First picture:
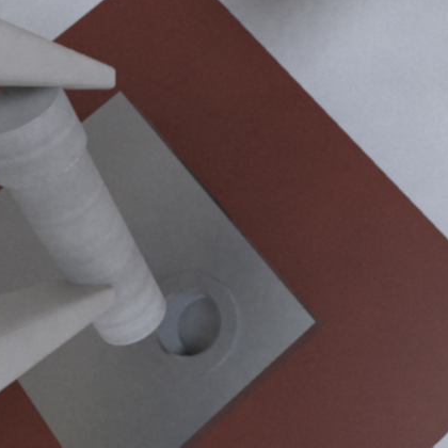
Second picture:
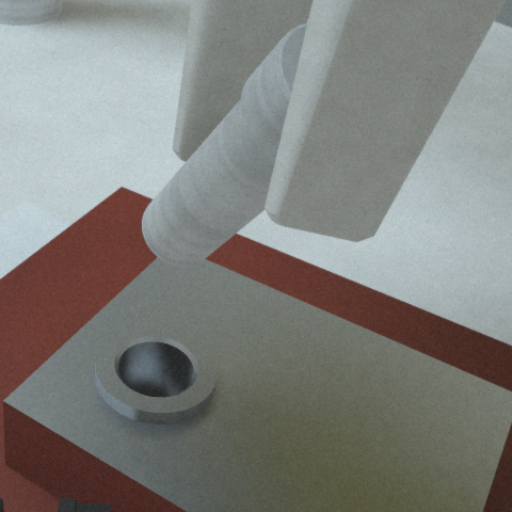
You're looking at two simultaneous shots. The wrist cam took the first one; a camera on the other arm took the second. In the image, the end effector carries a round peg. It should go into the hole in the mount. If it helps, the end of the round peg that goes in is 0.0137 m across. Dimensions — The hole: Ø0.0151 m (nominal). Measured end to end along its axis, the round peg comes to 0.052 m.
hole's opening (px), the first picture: [187, 323]
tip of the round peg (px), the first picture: [132, 315]
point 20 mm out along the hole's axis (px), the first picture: [159, 318]
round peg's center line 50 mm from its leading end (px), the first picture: [16, 114]
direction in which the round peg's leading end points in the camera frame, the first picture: [0.20, 0.78, 0.59]
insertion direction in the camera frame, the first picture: [0.10, 0.31, 0.95]
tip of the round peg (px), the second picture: [178, 229]
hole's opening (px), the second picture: [156, 365]
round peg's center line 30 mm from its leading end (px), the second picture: [255, 155]
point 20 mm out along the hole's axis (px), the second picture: [165, 287]
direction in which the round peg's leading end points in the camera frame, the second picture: [-0.29, 0.39, 0.87]
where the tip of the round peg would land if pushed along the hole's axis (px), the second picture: [161, 364]
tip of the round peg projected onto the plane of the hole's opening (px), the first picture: [182, 324]

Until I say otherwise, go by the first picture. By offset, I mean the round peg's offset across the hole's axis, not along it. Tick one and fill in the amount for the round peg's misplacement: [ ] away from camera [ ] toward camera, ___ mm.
Away from camera, 1 mm

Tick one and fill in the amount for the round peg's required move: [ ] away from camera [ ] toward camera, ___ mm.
Toward camera, 1 mm

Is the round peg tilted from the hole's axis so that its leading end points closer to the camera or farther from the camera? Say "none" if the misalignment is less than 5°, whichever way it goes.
closer

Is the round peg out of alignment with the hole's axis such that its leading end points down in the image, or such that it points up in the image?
down

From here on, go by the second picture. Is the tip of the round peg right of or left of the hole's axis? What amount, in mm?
right, 1 mm

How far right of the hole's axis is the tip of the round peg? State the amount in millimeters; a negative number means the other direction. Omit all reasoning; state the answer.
1
